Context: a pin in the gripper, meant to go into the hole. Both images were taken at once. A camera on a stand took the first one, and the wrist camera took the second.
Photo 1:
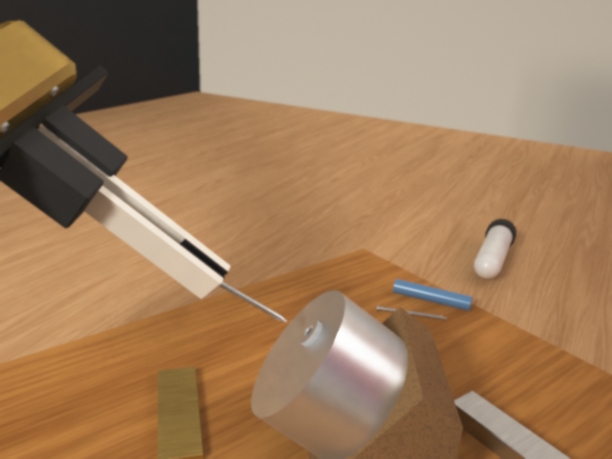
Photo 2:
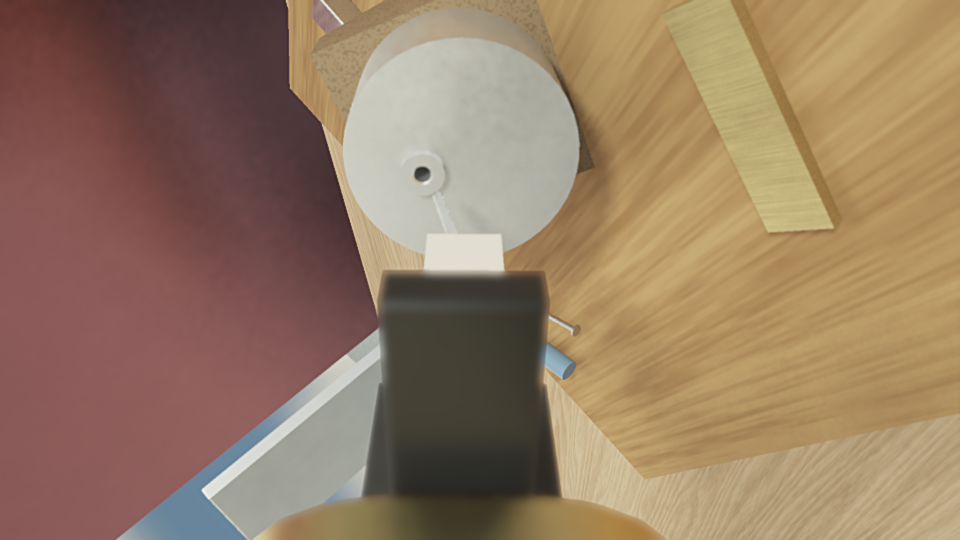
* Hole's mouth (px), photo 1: (308, 331)
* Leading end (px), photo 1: (286, 321)
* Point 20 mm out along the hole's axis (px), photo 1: (278, 309)
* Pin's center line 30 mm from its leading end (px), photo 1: (236, 292)
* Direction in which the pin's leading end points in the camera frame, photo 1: [0.85, 0.51, 0.12]
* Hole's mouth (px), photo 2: (422, 175)
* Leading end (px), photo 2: (435, 190)
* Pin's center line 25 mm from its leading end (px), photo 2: (449, 227)
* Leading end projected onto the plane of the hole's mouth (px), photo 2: (435, 175)
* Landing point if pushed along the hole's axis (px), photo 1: (303, 334)
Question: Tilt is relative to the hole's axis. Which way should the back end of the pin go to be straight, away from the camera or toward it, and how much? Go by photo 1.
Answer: Toward the camera, 7.5 degrees.
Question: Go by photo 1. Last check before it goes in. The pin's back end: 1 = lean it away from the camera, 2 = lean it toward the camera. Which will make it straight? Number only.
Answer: 2
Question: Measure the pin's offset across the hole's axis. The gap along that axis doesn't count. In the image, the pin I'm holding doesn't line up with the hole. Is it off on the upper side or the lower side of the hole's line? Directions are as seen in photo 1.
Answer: lower
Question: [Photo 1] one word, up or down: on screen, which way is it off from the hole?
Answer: down
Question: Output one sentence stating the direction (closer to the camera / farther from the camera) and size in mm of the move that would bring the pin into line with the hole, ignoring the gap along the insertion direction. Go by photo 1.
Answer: Move it 3.4 mm closer to the camera.
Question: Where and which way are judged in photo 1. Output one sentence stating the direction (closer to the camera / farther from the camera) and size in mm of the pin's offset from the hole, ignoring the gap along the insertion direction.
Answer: The pin is 3.4 mm farther from the camera.
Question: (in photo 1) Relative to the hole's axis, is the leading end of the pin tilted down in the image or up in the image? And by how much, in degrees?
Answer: Up, 6.0 degrees
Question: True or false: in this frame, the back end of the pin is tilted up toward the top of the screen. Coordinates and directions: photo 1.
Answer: False
